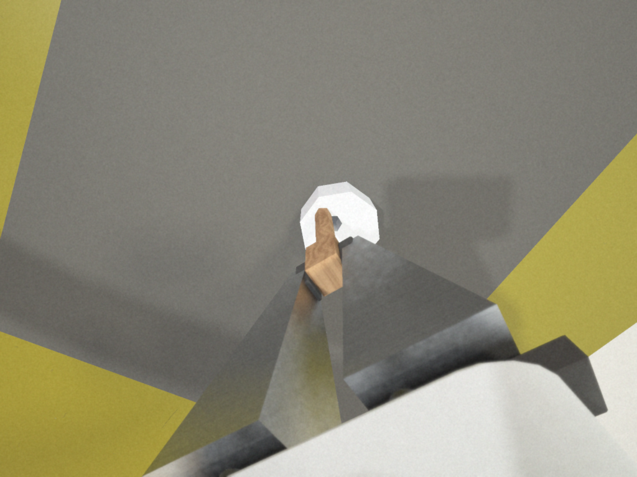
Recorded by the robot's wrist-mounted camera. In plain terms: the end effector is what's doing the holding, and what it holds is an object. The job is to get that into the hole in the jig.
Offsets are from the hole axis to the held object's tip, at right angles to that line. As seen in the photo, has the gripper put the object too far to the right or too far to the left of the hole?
It has put it too far to the left.
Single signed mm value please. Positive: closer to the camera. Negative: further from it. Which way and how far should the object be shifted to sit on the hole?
-7.1
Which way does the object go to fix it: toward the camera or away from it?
Away from the camera, 7.1 mm.
